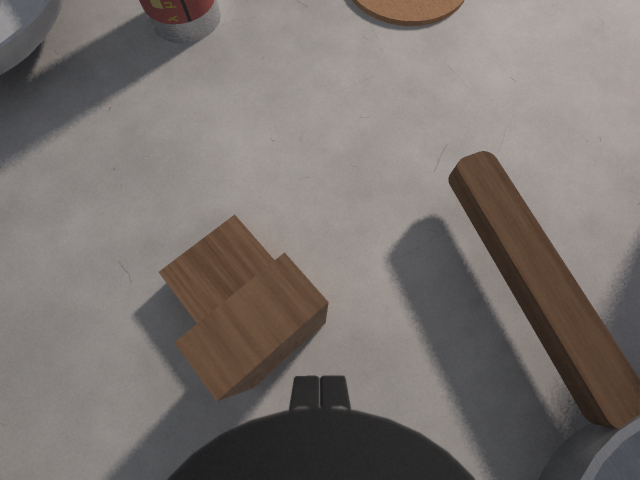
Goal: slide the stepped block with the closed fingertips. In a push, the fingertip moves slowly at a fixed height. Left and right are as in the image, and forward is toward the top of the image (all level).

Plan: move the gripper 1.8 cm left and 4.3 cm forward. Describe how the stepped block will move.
It slides, and turns counterclockwise by about 30° (seen from above).

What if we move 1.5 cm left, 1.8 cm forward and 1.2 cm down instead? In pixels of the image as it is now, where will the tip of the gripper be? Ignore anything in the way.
(281, 350)

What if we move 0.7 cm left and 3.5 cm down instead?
(303, 394)

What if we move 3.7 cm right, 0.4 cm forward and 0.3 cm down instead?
(424, 390)

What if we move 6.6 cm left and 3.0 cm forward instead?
(142, 314)
